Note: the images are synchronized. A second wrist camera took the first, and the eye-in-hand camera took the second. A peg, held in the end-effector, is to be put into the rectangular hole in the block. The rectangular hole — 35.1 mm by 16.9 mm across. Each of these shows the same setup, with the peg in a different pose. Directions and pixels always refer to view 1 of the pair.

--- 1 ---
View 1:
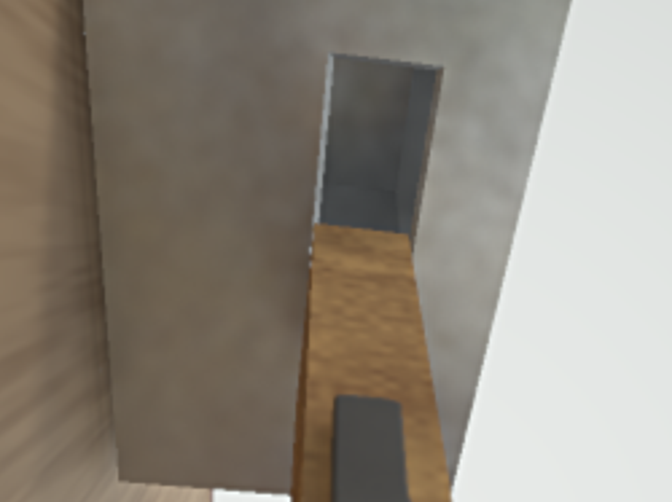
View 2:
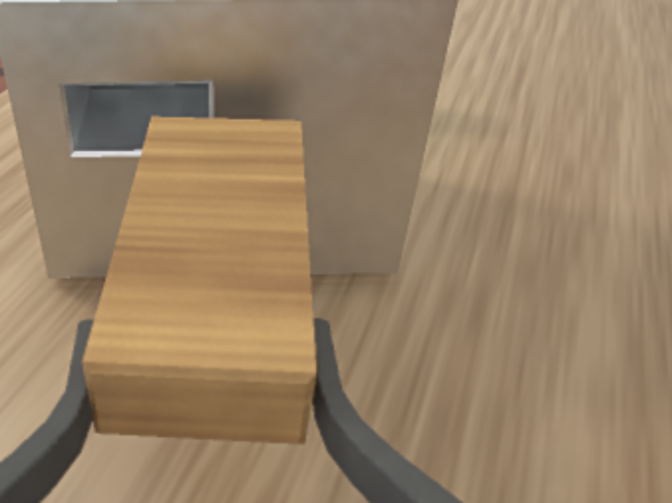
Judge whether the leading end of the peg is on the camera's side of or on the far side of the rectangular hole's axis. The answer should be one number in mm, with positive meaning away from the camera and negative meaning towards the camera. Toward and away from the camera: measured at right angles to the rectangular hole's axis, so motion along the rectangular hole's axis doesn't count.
20.8
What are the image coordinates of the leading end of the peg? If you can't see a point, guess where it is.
[348, 321]
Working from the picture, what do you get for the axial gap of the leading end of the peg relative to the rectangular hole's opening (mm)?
12.5 mm

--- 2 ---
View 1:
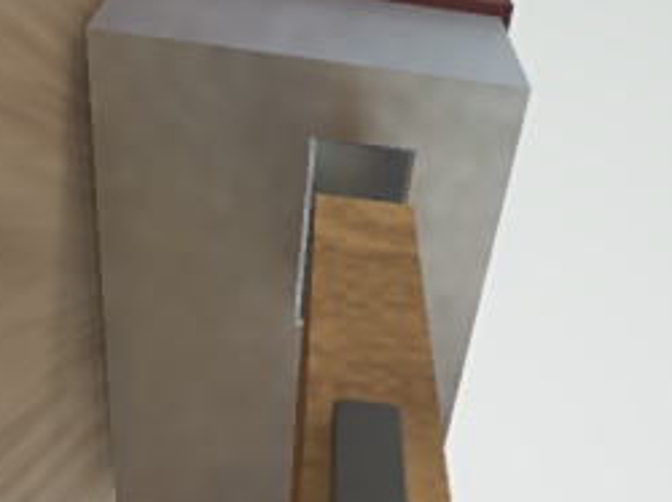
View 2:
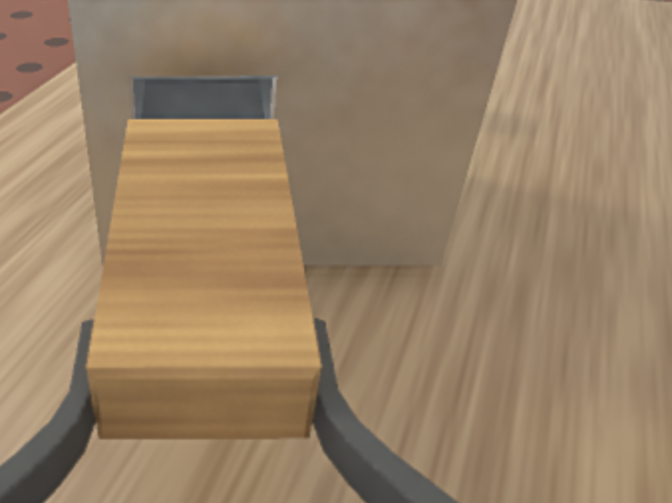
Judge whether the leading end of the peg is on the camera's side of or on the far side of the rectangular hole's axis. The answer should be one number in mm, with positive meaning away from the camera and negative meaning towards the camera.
0.0
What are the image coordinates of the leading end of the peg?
[351, 293]
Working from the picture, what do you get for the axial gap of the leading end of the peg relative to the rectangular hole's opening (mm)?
19.9 mm
